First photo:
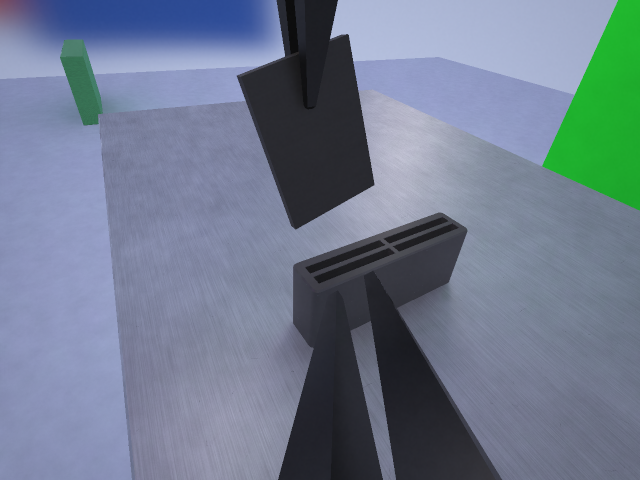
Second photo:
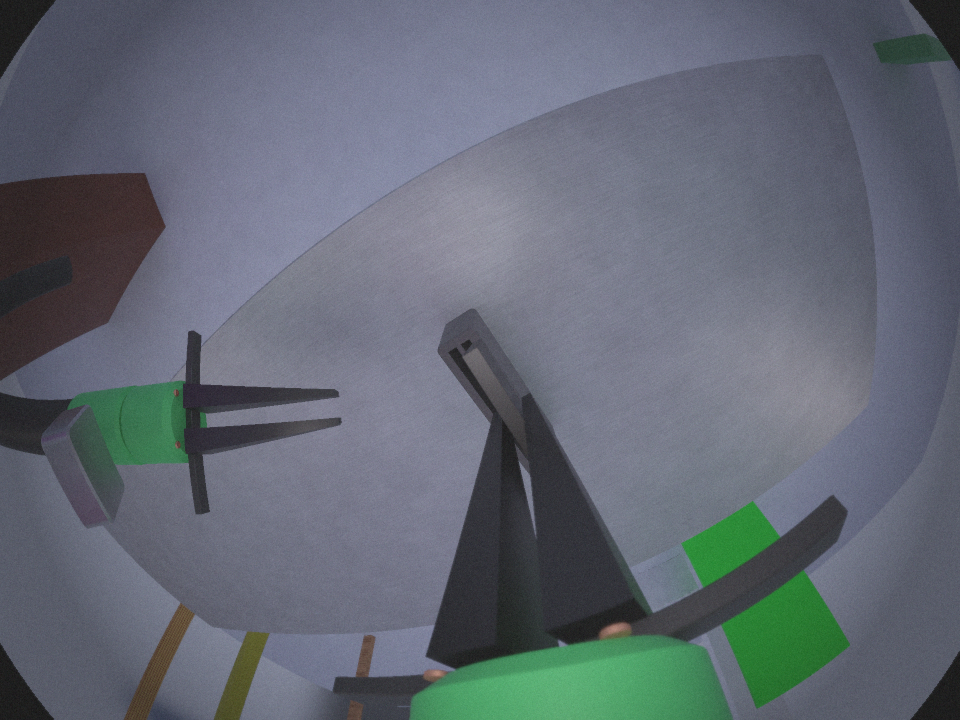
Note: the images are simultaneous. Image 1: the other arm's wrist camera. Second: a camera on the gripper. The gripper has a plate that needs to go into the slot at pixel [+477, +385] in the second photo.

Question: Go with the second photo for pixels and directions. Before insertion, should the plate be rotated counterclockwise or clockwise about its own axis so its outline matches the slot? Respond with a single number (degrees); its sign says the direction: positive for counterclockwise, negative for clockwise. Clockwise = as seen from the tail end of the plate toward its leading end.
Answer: 0

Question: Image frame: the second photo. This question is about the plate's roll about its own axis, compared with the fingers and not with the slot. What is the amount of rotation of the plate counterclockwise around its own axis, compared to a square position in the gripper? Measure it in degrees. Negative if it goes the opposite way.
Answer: 1

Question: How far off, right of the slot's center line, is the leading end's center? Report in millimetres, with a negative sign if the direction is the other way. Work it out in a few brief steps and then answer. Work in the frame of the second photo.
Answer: Leading end at (504, 385), slot at (477, 385)
Gap along the axis ≈ 38.6 mm
Pushed straight in, it lands at (501, 362)
Its miss has a component of 25.5 px right
Scale that way ≈ 1.31 px/mm
Offset = 25.5 / 1.31 = 19.5 mm
Answer: 19.5

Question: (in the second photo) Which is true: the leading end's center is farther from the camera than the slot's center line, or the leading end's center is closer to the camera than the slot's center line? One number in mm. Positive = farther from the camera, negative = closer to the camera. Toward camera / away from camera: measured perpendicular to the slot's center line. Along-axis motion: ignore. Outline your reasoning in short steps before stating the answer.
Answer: The second photo: leading end at (504, 385), slot at (477, 385)
The first photo: leading end at (334, 205), slot at (356, 264)
Let g be the gap along the axis, d the offset away from the second photo's camera, and s the offset to the right in the second photo
s ≈ 19.5 mm
In the second photo it looks 0.0 mm out along the axis: 0.44 g + 0.89 d - 0.07 s = 0.0
In the first photo it looks 39.2 mm out along the axis: 0.77 g + 0.15 d + 0.63 s = 39.2
Solving: g = 38.3 mm, d = -17.4 mm
Answer: -17.4

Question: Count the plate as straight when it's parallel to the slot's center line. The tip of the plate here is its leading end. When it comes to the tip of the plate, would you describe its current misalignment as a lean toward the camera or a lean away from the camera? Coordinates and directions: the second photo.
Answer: Away
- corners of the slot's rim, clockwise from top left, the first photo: (313, 276), (388, 247), (395, 252), (318, 283)
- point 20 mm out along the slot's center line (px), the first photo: (359, 242)
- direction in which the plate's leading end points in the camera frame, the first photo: [0.24, 0.77, 0.59]
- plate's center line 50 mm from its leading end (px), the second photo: (510, 401)
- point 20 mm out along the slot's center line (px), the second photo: (477, 397)
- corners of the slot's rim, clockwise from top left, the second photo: (447, 352), (456, 347), (504, 414), (496, 419)
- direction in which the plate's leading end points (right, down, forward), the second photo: [0.01, -0.10, 1.00]
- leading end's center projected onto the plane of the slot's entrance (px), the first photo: (330, 247)

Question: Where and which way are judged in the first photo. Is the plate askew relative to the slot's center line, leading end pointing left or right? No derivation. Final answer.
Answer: right
